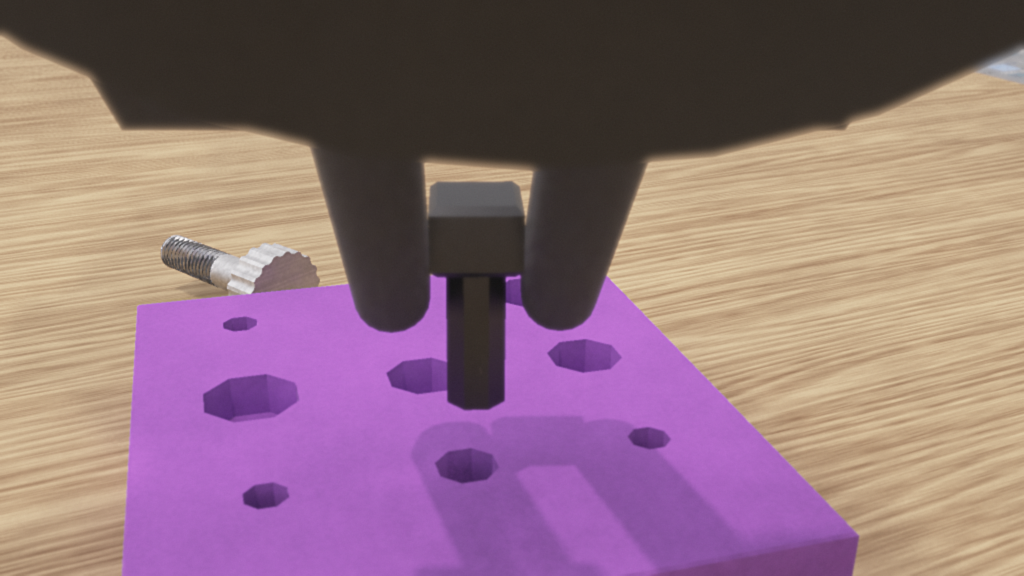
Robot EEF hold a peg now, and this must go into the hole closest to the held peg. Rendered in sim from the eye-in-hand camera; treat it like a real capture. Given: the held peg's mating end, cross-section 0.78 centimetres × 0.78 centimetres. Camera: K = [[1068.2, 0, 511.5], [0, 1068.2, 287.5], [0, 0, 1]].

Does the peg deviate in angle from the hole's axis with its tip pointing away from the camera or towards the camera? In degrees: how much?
0°
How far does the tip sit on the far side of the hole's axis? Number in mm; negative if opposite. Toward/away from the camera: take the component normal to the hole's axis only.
-1.6
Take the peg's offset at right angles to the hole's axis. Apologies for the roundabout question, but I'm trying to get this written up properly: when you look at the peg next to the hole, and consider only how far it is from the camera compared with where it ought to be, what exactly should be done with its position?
Move it farther from the camera
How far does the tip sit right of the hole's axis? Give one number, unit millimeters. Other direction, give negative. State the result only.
1.3
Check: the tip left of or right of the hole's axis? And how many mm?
Right, 1.3 mm
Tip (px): (475, 395)
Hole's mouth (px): (466, 465)
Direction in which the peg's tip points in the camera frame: [-0.01, 0.92, 0.40]
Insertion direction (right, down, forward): [-0.01, 0.92, 0.40]
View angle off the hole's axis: 57°
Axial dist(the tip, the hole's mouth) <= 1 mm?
No
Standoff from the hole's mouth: 12.1 mm
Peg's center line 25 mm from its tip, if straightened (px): (475, 223)
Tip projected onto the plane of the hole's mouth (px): (475, 471)
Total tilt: 0°
